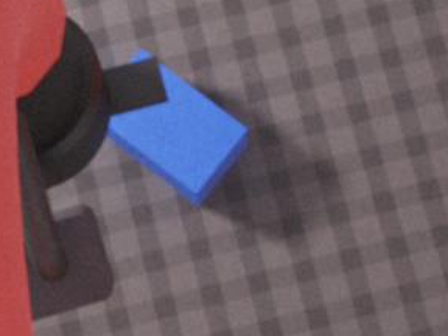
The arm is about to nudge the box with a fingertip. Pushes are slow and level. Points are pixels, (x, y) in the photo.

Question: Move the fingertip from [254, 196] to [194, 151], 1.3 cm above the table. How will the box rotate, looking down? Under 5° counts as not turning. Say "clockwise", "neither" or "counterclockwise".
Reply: neither

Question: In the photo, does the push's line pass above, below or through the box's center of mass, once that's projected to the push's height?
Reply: Through it

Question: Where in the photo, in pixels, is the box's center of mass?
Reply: [169, 128]

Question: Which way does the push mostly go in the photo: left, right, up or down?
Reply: left
